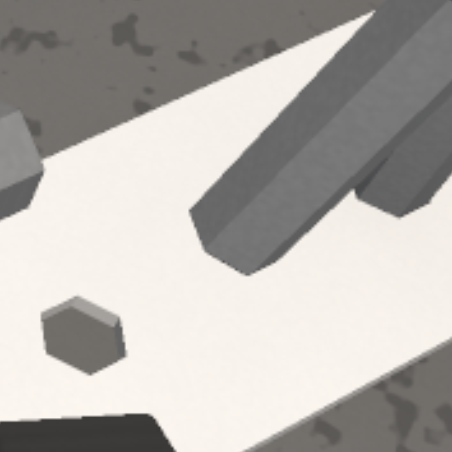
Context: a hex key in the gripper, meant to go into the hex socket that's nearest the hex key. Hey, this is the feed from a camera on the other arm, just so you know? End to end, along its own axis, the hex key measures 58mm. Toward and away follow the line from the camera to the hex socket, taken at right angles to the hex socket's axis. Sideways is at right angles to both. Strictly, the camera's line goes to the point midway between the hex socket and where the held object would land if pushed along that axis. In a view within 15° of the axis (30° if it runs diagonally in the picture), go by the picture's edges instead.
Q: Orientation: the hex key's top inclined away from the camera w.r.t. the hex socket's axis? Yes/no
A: Yes
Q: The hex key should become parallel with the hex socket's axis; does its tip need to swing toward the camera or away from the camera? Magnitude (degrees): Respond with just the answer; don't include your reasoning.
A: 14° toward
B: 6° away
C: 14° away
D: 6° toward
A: C
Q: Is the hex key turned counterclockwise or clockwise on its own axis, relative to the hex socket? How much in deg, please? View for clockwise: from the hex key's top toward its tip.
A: Counterclockwise, 5°
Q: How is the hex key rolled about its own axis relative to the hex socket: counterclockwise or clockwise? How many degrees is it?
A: Counterclockwise, 5°
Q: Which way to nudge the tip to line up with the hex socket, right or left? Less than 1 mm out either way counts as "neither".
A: Left
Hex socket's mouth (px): (83, 334)
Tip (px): (228, 240)
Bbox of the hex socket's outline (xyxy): [40, 297, 126, 373]
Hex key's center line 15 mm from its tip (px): (341, 126)
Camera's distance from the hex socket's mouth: 15.3 cm
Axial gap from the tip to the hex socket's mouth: 19 mm
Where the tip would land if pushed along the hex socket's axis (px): (158, 347)
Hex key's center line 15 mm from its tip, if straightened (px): (298, 134)
